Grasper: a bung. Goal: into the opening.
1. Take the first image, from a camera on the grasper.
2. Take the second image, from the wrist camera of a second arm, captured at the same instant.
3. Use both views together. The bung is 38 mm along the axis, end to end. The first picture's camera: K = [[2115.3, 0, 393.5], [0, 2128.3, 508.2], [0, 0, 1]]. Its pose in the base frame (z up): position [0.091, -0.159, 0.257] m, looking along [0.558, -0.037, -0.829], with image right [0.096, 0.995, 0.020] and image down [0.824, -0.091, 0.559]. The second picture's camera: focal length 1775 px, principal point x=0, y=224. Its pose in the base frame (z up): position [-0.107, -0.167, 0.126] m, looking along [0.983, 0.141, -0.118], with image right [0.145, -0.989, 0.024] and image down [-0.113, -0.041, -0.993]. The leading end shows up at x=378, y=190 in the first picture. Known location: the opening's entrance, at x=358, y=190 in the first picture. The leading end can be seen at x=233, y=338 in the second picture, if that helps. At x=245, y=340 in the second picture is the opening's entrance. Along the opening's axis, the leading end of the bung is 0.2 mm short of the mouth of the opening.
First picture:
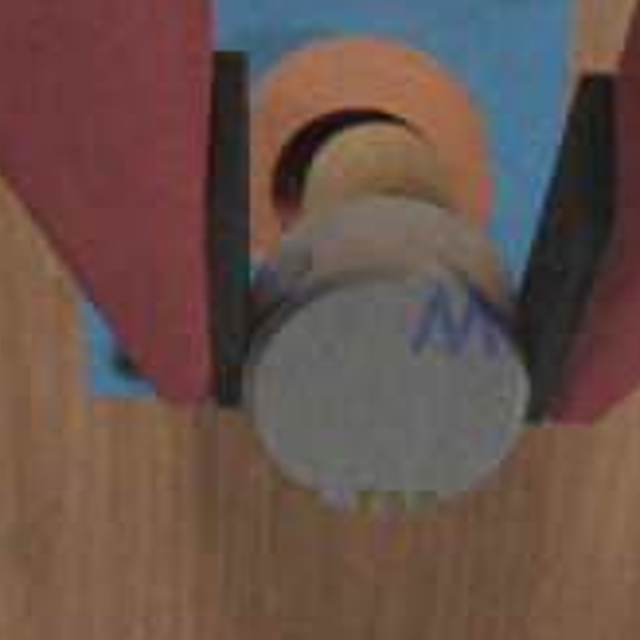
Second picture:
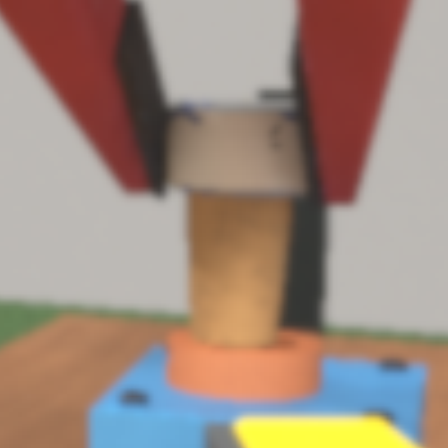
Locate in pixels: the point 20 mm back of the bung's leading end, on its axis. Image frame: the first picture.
x=381, y=291
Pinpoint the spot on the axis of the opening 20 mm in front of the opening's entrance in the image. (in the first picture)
x=359, y=291
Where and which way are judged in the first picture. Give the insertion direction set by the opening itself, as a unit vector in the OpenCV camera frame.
[-0.02, -0.56, 0.83]
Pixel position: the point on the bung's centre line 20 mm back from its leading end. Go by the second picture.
x=238, y=215
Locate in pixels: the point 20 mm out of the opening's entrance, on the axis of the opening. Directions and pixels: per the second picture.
x=250, y=217
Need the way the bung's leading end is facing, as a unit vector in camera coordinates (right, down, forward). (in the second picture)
[-0.02, 0.99, 0.12]
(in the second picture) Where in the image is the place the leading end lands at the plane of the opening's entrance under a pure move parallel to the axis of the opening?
x=233, y=339
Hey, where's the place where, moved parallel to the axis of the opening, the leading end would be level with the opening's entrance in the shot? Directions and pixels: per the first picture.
x=378, y=190
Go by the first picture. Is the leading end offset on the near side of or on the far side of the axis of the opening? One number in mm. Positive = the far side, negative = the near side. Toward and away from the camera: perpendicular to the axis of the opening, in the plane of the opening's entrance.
0.0
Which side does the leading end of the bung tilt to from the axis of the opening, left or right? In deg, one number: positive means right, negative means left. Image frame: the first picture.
0
